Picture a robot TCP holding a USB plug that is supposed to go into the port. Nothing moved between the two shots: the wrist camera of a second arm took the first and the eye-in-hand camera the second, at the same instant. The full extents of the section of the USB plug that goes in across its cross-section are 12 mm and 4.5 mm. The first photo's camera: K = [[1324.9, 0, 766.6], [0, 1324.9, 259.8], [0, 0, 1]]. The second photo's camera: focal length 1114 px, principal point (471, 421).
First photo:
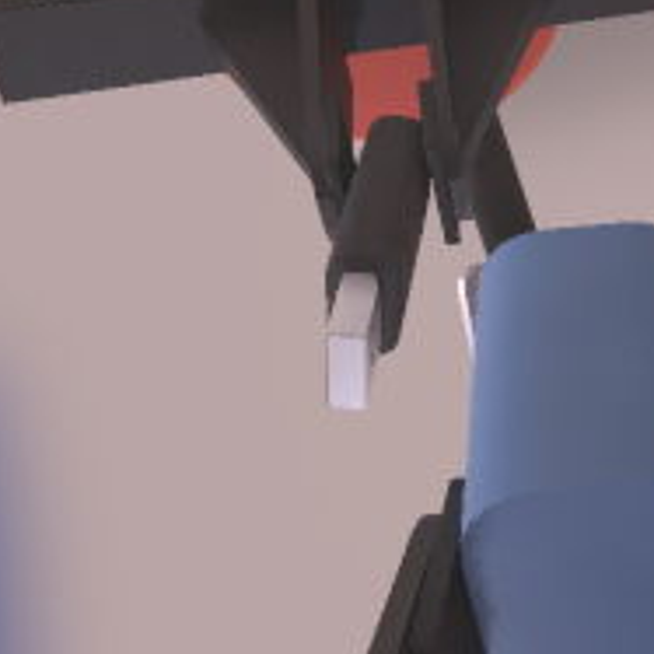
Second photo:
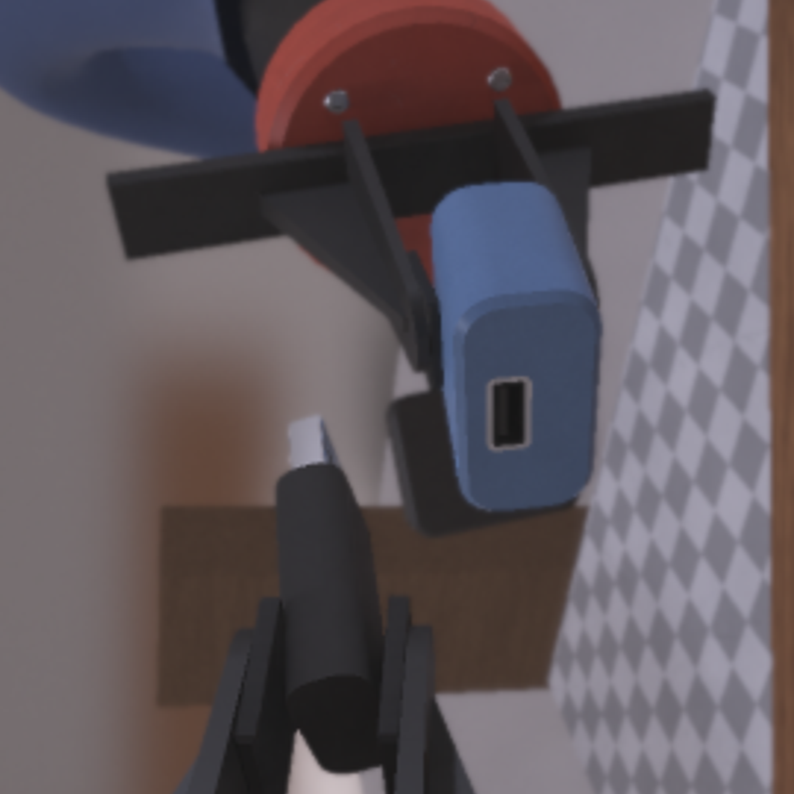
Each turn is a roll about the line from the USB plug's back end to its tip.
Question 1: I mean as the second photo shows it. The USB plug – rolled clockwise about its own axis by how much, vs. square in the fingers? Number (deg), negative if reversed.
-11.7
